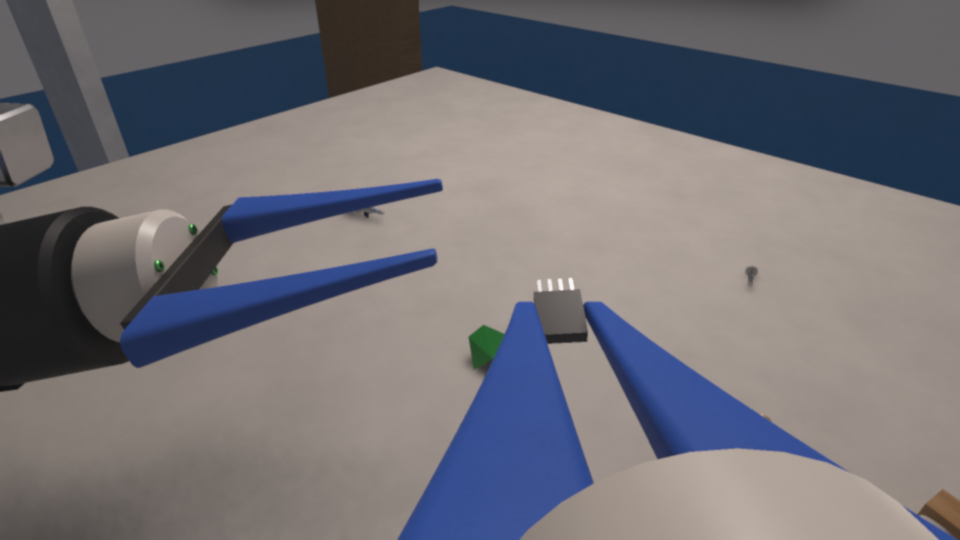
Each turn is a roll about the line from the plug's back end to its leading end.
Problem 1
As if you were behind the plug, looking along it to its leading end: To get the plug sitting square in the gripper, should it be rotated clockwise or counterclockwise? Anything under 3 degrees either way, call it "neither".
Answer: clockwise

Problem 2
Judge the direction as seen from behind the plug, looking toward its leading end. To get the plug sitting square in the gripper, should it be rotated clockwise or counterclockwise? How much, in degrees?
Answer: clockwise, 4.8 degrees

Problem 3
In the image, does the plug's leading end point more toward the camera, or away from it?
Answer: away

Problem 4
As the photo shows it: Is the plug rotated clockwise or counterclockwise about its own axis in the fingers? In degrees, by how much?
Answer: counterclockwise, 4.8 degrees

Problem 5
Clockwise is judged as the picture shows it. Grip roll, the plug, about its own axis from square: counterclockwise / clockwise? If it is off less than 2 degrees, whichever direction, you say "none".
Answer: counterclockwise
